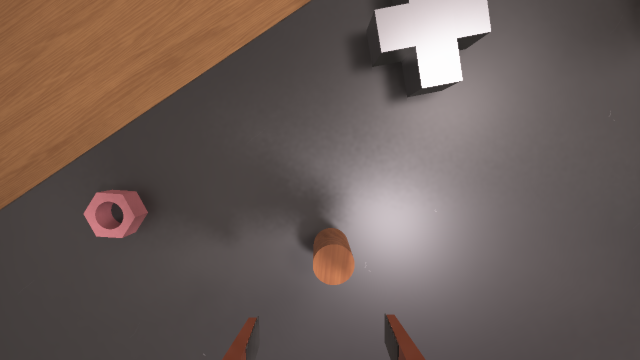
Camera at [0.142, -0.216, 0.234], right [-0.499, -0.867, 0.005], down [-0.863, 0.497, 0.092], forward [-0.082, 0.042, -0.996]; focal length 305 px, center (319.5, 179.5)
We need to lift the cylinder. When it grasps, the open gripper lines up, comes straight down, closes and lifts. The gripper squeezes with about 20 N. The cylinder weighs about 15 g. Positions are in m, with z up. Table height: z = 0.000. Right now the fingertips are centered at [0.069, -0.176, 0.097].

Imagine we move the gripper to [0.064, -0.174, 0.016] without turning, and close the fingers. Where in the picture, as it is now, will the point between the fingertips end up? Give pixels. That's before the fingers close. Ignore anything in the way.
[320, 272]

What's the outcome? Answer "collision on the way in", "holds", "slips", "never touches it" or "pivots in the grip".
slips

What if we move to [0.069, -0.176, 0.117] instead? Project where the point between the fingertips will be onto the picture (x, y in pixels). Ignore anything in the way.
[322, 357]

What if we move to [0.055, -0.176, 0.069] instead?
[333, 321]

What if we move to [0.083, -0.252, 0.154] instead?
[538, 272]
